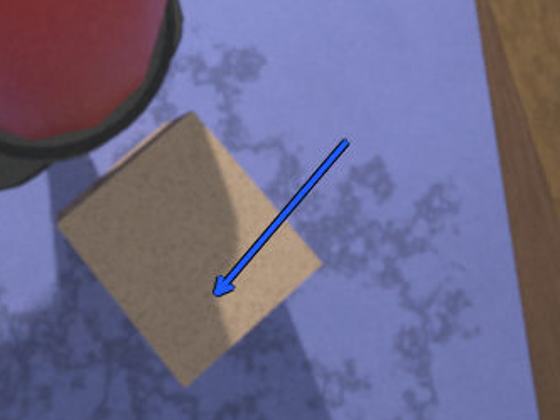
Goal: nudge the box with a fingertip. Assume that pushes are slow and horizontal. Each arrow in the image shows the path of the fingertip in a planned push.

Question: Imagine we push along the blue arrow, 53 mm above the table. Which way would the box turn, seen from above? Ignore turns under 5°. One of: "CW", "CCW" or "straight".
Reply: CW
